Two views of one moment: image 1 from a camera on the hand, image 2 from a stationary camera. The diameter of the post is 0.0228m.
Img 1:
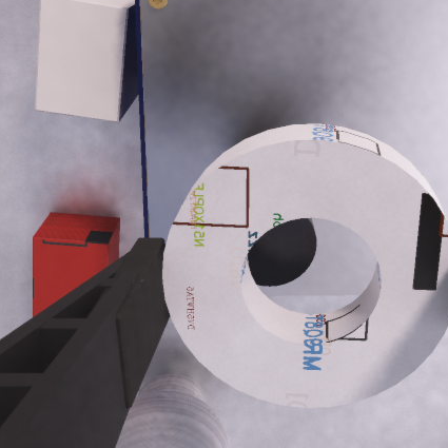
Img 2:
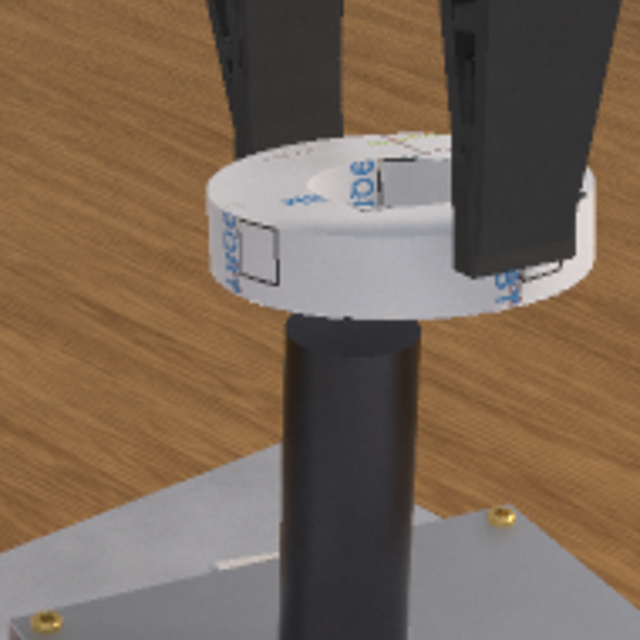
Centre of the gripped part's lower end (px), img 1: (312, 256)
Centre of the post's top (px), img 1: (270, 244)
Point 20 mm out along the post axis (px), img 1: (274, 281)
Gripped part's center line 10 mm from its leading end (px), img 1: (311, 276)
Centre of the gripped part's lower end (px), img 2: (401, 260)
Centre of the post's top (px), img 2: (352, 328)
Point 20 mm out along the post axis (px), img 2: (356, 216)
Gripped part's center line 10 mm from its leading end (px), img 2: (400, 200)
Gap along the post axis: 15.0 mm
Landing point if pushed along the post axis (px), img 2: (397, 344)
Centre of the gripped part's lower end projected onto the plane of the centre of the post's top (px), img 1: (306, 231)
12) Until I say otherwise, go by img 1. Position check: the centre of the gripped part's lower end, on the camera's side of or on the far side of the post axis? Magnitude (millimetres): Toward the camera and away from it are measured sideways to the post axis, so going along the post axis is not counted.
2.1 mm to the camera's side
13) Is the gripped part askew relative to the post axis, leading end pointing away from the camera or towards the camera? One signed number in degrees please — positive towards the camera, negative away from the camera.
-1
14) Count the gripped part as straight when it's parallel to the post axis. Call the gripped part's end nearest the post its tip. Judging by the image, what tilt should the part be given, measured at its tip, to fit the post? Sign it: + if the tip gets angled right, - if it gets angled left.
-6°
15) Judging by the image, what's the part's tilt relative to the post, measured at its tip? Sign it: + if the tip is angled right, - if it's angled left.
6°
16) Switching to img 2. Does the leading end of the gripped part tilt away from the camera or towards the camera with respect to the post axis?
Towards
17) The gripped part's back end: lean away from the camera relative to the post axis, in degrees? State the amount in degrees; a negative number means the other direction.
6
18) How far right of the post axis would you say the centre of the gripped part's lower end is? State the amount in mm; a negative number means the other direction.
7.5
